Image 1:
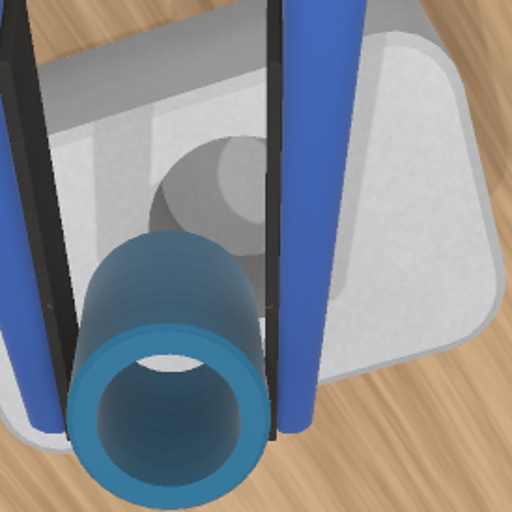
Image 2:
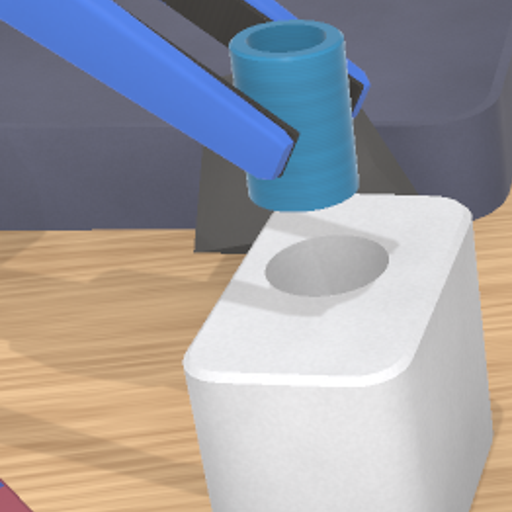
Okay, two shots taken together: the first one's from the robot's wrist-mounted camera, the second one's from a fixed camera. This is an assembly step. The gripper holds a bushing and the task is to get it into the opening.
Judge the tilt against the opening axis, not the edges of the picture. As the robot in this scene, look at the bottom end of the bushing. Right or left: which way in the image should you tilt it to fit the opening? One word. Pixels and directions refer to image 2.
right
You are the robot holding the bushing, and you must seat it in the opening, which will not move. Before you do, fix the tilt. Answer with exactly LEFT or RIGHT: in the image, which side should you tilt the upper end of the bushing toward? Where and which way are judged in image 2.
LEFT
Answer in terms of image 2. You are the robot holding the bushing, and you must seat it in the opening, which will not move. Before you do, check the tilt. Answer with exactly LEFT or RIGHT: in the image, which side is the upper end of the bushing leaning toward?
RIGHT
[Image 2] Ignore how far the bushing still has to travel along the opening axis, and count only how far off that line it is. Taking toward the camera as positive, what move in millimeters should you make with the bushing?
-7.0 mm
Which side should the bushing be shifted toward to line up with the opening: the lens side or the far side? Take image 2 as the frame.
the far side
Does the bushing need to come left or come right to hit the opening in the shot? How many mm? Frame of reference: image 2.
Right, 1.8 mm
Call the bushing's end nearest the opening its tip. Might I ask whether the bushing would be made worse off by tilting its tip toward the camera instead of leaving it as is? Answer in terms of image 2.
Yes
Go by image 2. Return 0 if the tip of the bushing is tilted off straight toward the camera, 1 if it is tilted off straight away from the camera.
0
